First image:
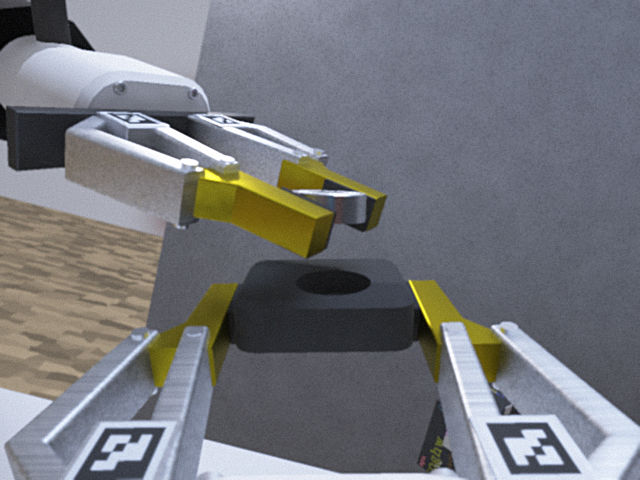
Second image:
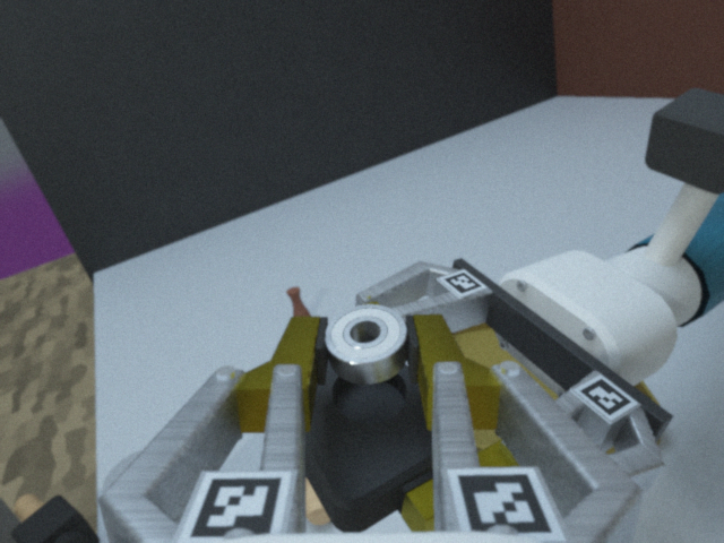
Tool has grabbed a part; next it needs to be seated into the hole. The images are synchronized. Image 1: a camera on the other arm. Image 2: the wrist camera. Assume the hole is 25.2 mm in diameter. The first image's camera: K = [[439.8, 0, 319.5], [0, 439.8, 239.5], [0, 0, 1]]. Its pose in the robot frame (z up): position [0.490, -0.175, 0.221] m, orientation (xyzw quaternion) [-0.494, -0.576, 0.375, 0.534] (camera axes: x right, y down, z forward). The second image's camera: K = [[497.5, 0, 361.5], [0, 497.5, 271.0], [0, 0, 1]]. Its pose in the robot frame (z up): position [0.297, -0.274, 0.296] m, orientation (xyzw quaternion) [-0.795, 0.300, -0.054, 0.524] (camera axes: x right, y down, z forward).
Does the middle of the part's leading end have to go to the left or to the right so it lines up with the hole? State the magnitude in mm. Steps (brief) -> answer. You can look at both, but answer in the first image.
Leading end at (327, 219), hole at (333, 281)
Gap along the axis ≈ 20.9 mm
Pushed straight in, it lands at (328, 280)
Its miss has a component of 5.2 px to the left
Scale that way ≈ 3.0 px/mm
Offset = 5.2 / 3.0 = 1.7 mm
Final answer: Right, 1.7 mm

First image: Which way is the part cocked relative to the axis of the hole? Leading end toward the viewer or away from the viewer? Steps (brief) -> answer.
If it were straight, the part would be seen about 79° from end-on
It's seen about 84° from end-on
Its rear end leans 84 - 79 = 5° away from the viewer, so its leading end points toward the viewer
Final answer: Toward

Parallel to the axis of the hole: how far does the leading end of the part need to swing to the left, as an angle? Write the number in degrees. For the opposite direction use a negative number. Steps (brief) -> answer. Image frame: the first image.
Leading end at (327, 219)
10 mm back along its center line: (328, 188)
If it were straight, that would be at (326, 188)
The difference has a component of 1.5 px to the right
At about 3.13 px/mm, that's 1.5 / 3.13 = 0.5 mm
Its rear end leans asin(0.5 / 10) = 3° that way, so its leading end points to the left
Final answer: -3

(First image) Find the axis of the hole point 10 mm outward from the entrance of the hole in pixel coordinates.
(333, 252)

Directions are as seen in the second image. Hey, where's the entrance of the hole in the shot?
(369, 391)

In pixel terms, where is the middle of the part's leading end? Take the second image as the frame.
(368, 352)

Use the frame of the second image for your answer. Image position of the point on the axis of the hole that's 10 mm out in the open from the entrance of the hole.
(369, 371)

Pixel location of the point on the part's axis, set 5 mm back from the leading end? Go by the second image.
(366, 340)

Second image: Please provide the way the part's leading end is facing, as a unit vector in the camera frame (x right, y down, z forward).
[0.12, 0.78, 0.61]

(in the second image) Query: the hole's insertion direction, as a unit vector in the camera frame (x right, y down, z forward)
[0.02, 0.79, 0.61]

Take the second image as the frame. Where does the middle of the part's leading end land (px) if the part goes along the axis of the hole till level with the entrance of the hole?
(369, 396)
